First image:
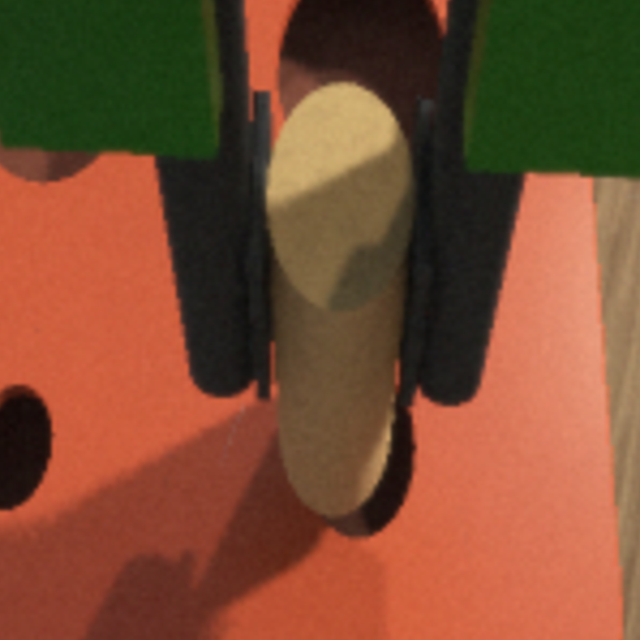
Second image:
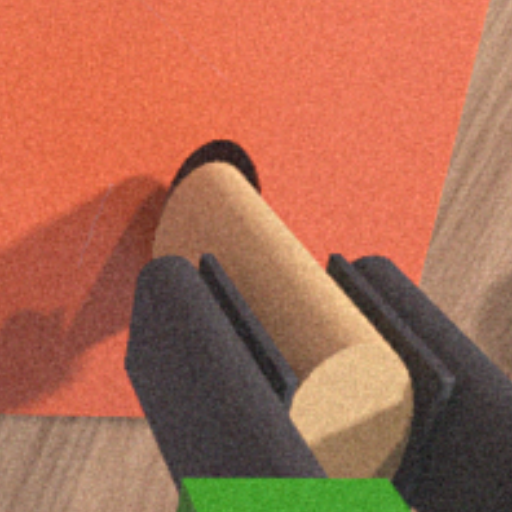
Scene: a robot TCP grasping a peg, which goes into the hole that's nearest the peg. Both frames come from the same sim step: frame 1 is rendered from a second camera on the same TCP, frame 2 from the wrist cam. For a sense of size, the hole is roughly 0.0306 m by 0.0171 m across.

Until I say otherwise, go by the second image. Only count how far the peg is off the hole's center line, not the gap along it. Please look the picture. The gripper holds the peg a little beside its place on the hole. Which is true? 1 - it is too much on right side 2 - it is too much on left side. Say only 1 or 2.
2

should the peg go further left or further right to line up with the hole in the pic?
further right

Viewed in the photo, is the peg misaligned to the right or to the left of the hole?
Left

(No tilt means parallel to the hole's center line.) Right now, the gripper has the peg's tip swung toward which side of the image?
Left

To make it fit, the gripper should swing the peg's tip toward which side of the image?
Right

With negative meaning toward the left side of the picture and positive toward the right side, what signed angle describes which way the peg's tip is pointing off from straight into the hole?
-3°

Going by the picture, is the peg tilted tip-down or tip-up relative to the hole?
tip-up
